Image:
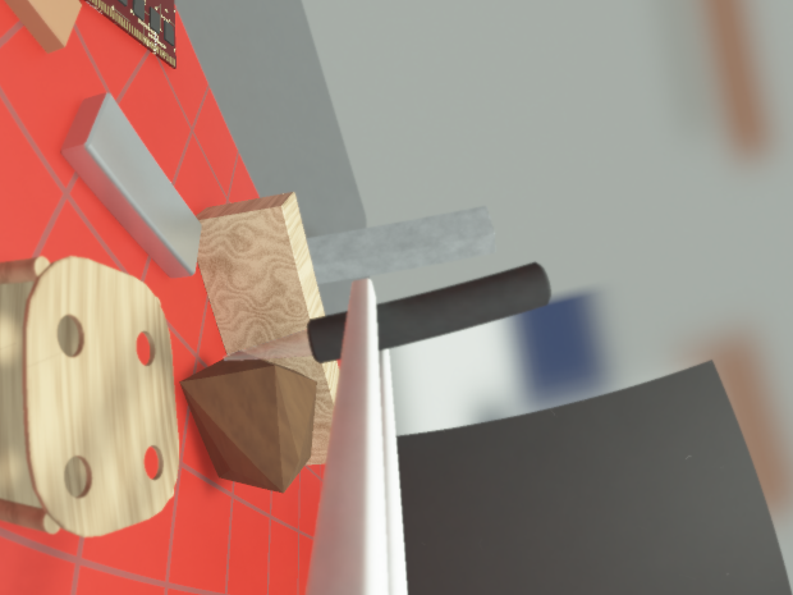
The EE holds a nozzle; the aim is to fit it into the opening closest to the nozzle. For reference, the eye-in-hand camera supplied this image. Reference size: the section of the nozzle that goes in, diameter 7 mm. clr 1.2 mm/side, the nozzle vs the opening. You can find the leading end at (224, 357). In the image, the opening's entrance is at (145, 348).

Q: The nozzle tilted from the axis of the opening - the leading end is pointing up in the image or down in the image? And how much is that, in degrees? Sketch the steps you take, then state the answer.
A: Leading end at (224, 357)
50 mm back along its center line: (418, 317)
If it were straight, that would be at (422, 334)
The difference has a component of 16.7 px up in the image
At about 4.1 px/mm, that's 16.7 / 4.1 = 4.1 mm
Its rear end leans asin(4.1 / 50) = 5° that way, so its leading end points down in the image
Final answer: Down, 5°
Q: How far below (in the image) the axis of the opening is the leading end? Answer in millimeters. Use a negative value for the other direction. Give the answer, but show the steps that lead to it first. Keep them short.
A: Leading end at (224, 357), opening at (145, 348)
Gap along the axis ≈ 20.9 mm
Pushed straight in, it lands at (154, 361)
Its miss has a component of 13.7 px down in the image
Scale that way ≈ 3.7 px/mm
Offset = 13.7 / 3.7 = 3.7 mm
Final answer: +3.7
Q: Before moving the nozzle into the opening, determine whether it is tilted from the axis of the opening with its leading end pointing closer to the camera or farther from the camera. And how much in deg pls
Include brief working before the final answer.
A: If it were straight, the nozzle would be seen about 66° from end-on
It's seen about 72° from end-on
Its rear end leans 72 - 66 = 6° farther from the camera, so its leading end points closer to the camera
Final answer: Closer, 6°
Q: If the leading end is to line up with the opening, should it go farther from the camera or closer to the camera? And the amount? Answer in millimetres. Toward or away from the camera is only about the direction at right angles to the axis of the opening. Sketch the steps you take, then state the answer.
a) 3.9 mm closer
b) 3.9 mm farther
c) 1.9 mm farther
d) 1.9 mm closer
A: Leading end at (224, 357), opening at (145, 348)
Gap along the axis ≈ 20.9 mm
Pushed straight in, it lands at (154, 361)
Its miss has a component of 7.6 px farther from the camera
Scale that way ≈ 1.96 px/mm
Offset = 7.6 / 1.96 = 3.9 mm
Final answer: a
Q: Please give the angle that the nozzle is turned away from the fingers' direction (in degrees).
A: 97°
